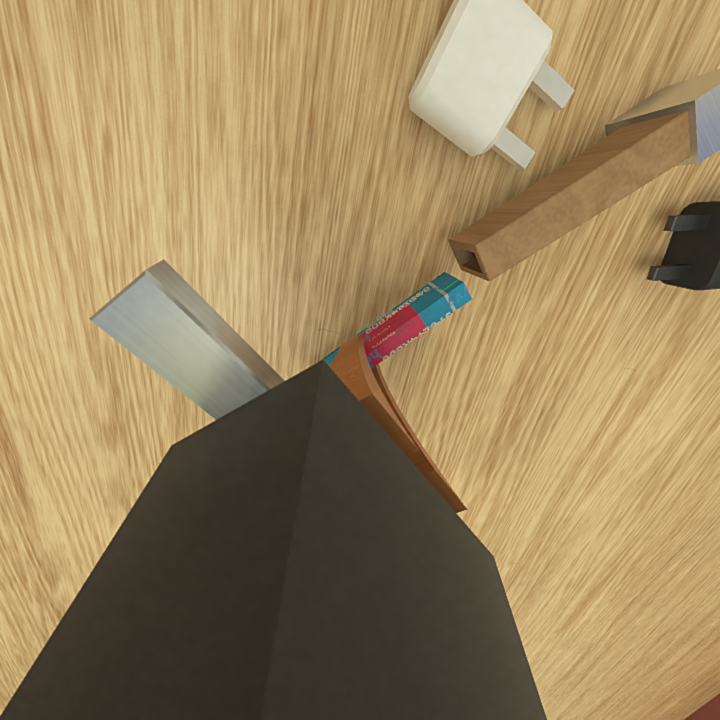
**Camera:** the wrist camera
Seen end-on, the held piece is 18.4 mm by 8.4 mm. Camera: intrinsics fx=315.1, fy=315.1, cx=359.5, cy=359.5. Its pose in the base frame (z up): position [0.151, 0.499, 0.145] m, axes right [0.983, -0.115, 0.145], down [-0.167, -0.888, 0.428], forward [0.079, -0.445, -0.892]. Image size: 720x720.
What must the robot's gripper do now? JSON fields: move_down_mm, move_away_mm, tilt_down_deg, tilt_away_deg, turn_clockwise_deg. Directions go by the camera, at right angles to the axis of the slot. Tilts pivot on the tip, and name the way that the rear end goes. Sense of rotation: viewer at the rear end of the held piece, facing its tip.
{"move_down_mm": -6.6, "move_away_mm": -0.7, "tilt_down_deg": -3, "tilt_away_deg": -2, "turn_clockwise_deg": -2}

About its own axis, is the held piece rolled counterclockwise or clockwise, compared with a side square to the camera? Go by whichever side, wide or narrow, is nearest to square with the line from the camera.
Clockwise

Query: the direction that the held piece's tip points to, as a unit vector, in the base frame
[0.88, 0.48, 0.01]

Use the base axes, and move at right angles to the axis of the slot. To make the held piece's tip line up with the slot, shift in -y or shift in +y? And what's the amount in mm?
6 mm +y

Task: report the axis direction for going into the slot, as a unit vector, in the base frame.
[0.91, 0.42, 0.00]

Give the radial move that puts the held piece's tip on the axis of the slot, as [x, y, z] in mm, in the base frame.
[-2.7, 5.8, -1.9]
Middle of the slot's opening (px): [467, 259]
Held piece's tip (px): [457, 284]
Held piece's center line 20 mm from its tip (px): [417, 313]
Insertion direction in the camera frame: [0.84, -0.53, -0.12]
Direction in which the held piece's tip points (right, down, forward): [0.81, -0.57, -0.15]
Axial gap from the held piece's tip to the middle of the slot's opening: 8 mm
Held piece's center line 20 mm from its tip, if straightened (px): [416, 311]
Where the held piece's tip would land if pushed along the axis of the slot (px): [475, 273]
